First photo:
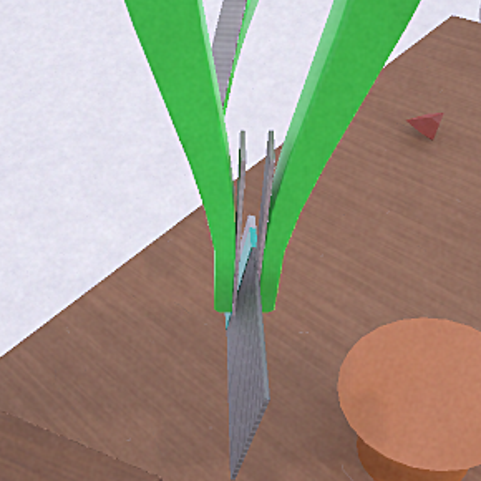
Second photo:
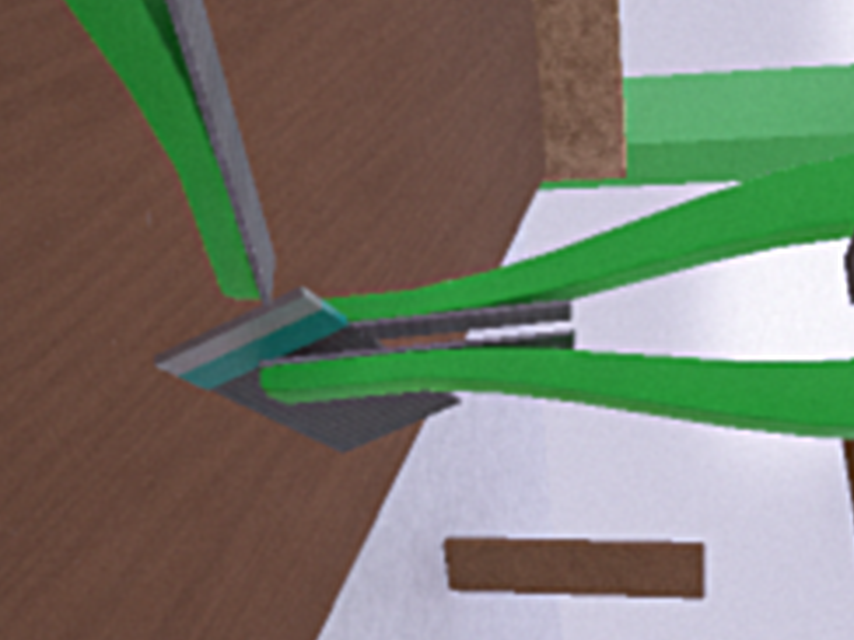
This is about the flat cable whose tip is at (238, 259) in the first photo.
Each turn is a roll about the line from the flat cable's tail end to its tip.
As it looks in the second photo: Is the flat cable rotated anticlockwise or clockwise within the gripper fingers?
Anticlockwise
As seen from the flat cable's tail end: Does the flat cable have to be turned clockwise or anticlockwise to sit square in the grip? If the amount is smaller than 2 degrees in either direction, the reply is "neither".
Anticlockwise
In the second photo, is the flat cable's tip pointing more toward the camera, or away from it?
Toward
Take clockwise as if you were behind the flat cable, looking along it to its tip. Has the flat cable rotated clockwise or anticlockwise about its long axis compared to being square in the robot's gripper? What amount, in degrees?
Clockwise, 12 degrees
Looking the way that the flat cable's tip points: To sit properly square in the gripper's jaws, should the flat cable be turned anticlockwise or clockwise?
Anticlockwise
